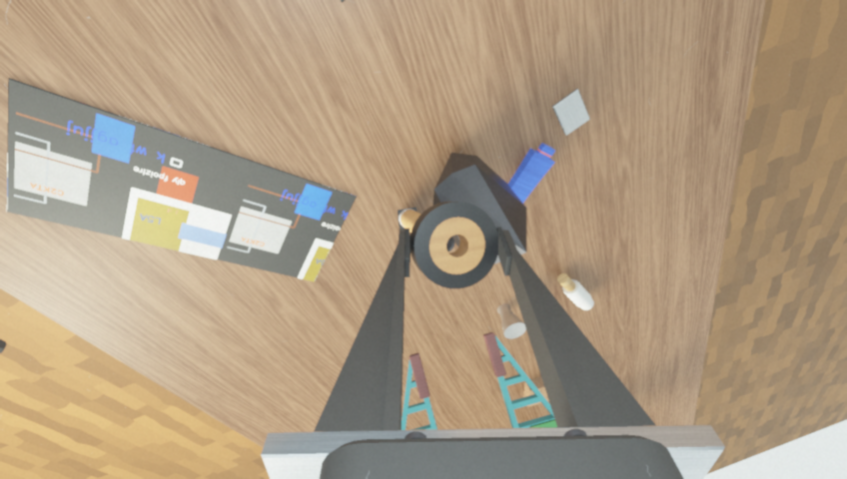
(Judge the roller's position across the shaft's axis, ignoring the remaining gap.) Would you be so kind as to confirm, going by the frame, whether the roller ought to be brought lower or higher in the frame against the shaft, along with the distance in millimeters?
Lower, 1 mm
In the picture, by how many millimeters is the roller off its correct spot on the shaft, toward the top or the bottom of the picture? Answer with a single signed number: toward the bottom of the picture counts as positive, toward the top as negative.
-1 mm
